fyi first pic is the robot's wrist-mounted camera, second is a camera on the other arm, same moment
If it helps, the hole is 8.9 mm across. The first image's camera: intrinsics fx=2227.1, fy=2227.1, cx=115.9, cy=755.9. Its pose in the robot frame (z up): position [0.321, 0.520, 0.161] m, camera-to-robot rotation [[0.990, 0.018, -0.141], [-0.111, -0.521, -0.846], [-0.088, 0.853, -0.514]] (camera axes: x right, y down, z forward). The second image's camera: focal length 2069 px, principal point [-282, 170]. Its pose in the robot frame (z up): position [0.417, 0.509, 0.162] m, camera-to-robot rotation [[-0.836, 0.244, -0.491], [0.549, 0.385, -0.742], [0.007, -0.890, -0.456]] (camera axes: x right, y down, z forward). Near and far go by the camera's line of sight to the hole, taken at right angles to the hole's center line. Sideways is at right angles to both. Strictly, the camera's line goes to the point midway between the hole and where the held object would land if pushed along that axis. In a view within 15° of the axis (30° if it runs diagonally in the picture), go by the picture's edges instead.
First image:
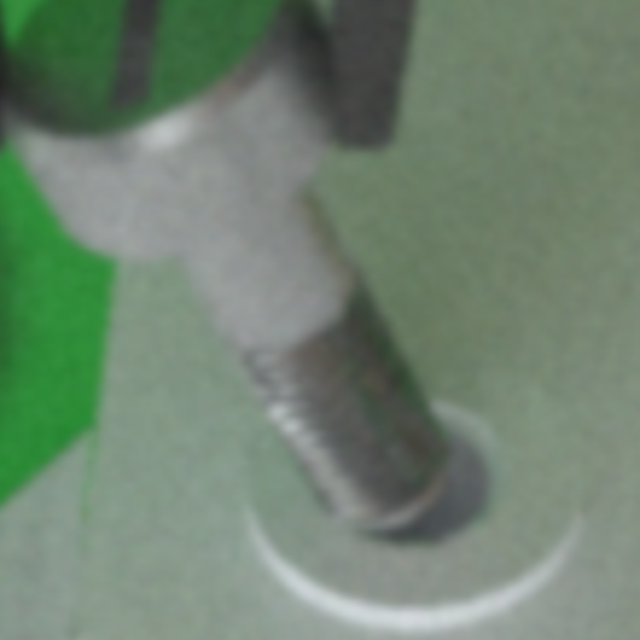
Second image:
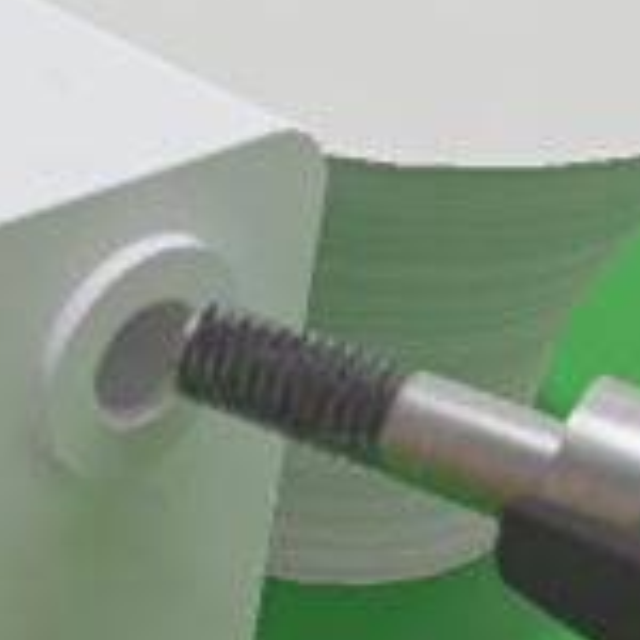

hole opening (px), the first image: [414, 472]
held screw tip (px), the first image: [385, 475]
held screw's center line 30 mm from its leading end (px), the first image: [168, 80]
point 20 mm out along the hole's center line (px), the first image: [415, 220]
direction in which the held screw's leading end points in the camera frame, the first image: [0.42, 0.51, 0.75]
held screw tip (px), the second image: [195, 345]
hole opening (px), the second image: [147, 363]
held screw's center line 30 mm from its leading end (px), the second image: [618, 504]
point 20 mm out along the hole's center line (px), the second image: [357, 500]
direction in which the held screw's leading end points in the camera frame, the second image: [-0.79, -0.30, 0.54]
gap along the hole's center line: 3.0 mm
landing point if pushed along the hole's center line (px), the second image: [166, 327]
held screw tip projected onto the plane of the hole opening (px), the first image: [385, 508]

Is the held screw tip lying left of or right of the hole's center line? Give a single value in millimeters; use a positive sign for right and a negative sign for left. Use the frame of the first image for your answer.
-1.6

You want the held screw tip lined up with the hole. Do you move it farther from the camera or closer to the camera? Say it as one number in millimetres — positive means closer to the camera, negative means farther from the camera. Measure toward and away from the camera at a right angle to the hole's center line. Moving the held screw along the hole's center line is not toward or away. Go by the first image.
-2.6

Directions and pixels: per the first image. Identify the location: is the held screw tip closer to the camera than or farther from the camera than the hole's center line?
closer

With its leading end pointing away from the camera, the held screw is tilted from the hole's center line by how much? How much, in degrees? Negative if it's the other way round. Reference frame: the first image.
-1

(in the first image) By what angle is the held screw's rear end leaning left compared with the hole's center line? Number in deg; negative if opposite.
+19

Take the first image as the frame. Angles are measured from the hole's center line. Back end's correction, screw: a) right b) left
a
